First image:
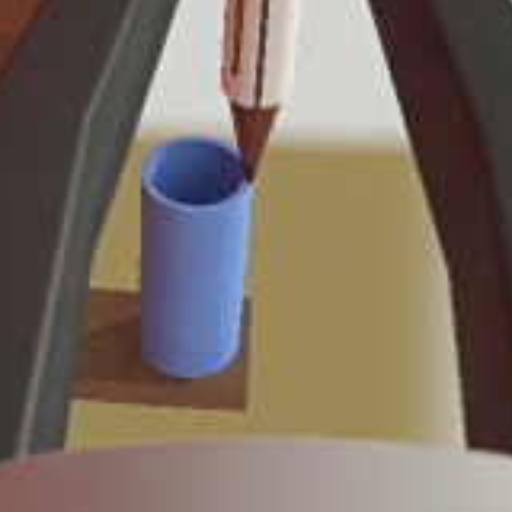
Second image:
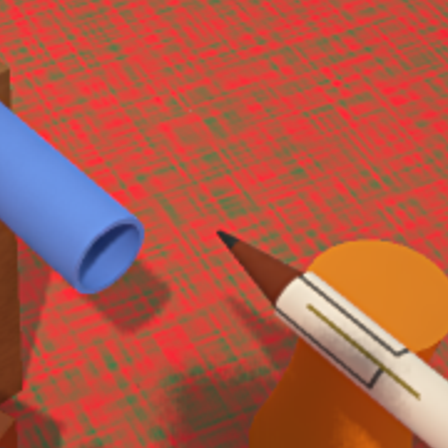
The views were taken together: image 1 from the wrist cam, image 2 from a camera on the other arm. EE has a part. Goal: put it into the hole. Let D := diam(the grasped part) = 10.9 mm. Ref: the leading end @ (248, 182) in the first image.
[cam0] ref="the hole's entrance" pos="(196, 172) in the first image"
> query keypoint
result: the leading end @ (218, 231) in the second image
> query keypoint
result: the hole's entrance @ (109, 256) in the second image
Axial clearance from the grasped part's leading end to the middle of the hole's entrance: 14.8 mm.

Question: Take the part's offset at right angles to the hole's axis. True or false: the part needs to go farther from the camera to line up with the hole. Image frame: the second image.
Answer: False
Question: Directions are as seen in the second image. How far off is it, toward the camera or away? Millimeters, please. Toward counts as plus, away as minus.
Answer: -1.7 mm
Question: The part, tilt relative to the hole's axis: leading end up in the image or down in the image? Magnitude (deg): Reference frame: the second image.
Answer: 0°
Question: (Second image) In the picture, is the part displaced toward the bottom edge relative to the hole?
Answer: No
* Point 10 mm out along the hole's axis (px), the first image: (198, 132)
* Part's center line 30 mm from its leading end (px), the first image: (259, 43)
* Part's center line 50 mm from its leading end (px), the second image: (405, 386)
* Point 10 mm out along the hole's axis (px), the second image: (140, 284)
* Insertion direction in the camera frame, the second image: [-0.60, -0.62, 0.50]
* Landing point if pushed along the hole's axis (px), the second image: (169, 191)
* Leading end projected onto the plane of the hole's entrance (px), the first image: (243, 241)
